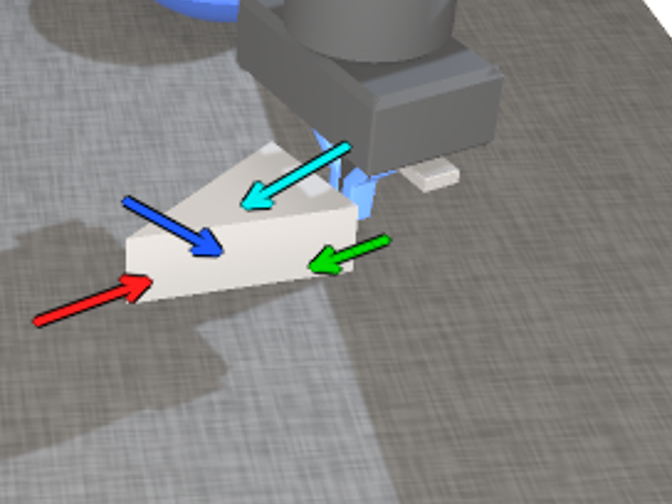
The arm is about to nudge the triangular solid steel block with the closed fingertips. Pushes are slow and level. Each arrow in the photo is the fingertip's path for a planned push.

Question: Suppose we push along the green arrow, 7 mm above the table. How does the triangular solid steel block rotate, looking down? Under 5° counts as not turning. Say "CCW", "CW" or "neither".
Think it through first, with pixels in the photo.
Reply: The push goes from [385, 239] to [314, 266].
In the photo, it goes mostly left.
The center of mass is at [251, 226]. Projected to the push's height, it's at [250, 243].
The push's line passes below the center of mass.
Pushing left, below the center of mass, turns it clockwise.
Answer: CW
